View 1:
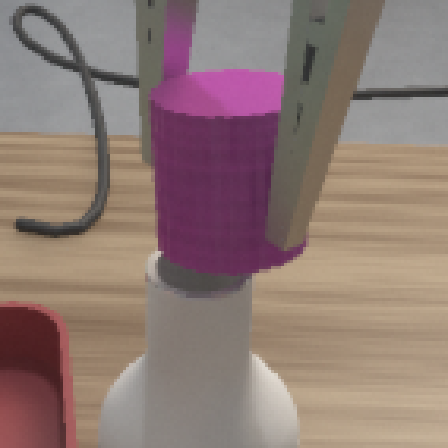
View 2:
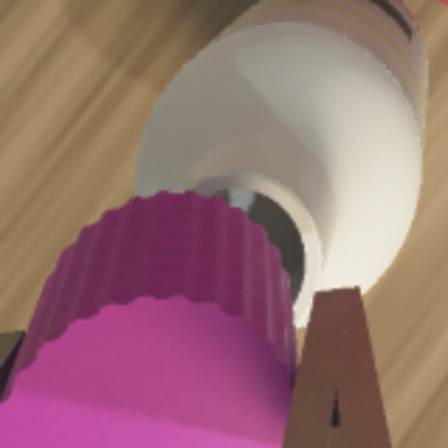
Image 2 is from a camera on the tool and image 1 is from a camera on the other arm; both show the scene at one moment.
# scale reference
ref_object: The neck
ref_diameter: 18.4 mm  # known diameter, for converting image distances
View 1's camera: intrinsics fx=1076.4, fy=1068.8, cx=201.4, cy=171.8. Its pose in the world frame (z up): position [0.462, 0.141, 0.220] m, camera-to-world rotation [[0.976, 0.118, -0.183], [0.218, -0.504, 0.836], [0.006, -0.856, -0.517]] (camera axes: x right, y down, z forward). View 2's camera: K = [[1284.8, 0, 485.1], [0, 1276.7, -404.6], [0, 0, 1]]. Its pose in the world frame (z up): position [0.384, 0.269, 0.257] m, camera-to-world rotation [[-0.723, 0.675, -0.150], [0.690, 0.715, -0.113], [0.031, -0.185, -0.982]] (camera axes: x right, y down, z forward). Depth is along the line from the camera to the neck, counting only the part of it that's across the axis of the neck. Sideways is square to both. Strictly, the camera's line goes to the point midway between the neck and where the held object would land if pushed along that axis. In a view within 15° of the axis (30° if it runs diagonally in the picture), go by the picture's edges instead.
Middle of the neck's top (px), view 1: (199,266)
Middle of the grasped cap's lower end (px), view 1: (232,240)
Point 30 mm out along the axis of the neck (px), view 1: (200,110)
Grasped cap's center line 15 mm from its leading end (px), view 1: (230,156)
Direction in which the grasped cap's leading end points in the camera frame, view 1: [0.03, 0.93, 0.37]
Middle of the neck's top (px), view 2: (232,265)
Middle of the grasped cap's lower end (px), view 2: (165,321)
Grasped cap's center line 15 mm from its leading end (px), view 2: (156,395)
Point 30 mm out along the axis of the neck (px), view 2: (172,386)
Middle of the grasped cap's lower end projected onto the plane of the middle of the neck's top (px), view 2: (180,295)
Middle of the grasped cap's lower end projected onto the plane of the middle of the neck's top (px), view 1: (231,275)
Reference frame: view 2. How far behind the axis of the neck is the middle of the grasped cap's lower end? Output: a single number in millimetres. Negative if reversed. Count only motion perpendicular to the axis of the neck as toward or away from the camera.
5.0
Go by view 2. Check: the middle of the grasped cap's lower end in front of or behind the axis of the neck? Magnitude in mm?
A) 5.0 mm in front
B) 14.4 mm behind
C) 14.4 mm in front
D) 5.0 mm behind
D
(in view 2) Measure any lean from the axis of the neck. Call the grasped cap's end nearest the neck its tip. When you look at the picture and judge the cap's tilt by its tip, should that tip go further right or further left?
The tip should go further right.
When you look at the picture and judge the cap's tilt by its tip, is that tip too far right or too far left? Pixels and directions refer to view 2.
The tip is too far left.
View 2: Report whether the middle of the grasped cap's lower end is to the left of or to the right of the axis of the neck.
Left
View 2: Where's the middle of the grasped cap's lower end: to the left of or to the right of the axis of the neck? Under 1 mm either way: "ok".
Left
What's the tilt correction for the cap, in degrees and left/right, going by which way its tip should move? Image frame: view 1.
2° left
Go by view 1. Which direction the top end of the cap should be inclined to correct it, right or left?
It should be inclined to the right.
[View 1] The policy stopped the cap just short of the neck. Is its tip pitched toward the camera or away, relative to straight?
Its tip is pitched toward the camera.
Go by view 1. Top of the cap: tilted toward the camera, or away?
Away
